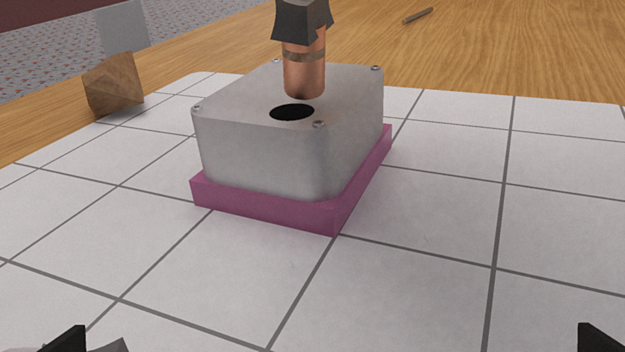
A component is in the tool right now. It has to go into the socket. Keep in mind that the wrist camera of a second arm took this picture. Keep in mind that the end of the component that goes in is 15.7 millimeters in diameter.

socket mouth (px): [291, 111]
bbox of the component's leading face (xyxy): [285, 80, 323, 100]
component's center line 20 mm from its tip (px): [303, 40]
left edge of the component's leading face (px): [285, 90]
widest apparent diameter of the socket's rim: 46 px
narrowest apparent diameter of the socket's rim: 17 px
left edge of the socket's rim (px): [269, 113]
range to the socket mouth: 16.9 cm
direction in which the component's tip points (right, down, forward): [0.00, 0.76, 0.64]
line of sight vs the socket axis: 68°
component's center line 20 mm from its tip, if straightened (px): [300, 37]
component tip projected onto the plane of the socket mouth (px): [305, 105]
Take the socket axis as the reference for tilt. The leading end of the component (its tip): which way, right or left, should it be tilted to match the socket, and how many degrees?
Right, 3°
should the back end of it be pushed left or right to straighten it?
left
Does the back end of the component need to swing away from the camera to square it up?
Yes
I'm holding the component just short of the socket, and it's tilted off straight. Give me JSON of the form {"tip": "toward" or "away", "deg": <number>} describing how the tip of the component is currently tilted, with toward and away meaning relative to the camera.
{"tip": "away", "deg": 10}
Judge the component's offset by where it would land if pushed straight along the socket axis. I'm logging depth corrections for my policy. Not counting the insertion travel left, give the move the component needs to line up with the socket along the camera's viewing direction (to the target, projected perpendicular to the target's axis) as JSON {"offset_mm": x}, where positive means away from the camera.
{"offset_mm": -5}
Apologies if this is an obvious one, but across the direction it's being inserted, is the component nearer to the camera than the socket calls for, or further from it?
further
